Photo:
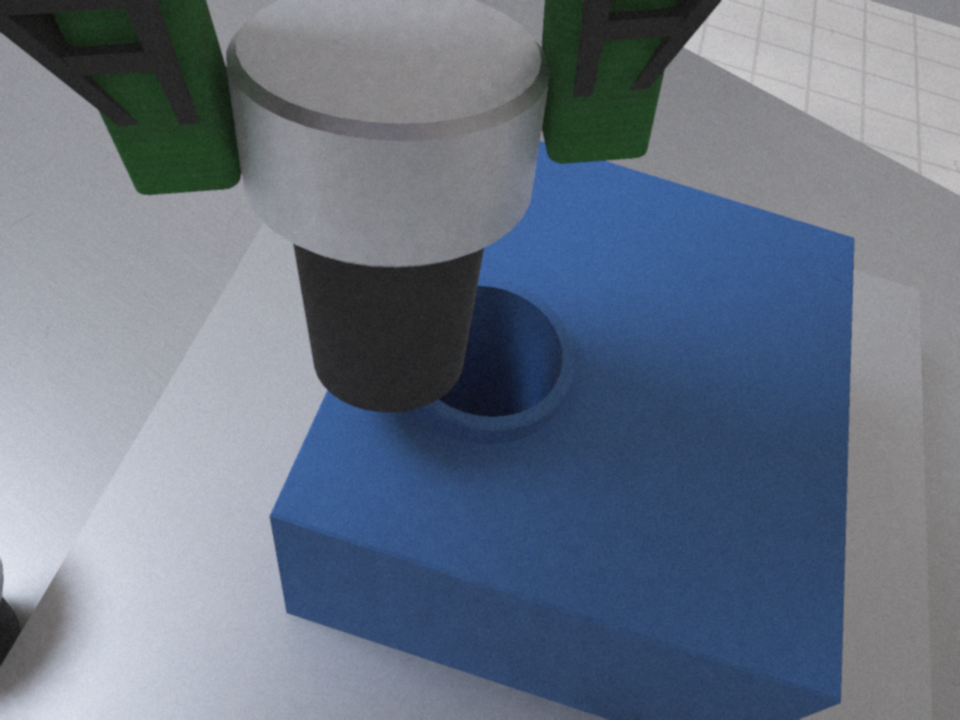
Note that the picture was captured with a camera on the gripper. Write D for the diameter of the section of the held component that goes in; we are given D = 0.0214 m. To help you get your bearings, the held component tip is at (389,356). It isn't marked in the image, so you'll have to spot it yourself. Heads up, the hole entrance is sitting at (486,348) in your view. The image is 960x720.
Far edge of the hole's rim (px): (495,287)
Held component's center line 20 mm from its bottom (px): (390,229)
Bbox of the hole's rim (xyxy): [407, 285, 562, 416]
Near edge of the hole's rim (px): (475,415)
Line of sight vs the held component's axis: 45°
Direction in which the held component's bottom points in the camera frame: [-0.08, 0.70, 0.71]
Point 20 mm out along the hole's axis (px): (510,258)
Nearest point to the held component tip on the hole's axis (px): (494,317)
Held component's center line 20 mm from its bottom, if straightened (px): (398,255)
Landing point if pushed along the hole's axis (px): (386,386)
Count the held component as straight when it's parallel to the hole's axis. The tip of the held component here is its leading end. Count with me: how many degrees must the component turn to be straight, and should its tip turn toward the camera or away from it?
11 degrees, away from the camera.
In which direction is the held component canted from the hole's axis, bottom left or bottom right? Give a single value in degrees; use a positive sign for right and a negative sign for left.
5
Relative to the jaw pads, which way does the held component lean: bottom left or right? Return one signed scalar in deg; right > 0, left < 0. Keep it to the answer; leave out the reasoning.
-6
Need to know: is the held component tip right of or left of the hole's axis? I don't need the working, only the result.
Left
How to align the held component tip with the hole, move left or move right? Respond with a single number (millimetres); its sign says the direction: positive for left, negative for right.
-12.6
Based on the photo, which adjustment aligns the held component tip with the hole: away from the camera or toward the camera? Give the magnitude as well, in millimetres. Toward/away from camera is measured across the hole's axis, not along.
Away, 9.2 mm
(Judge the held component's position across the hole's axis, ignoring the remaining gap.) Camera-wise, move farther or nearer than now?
Farther
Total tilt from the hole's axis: 12°
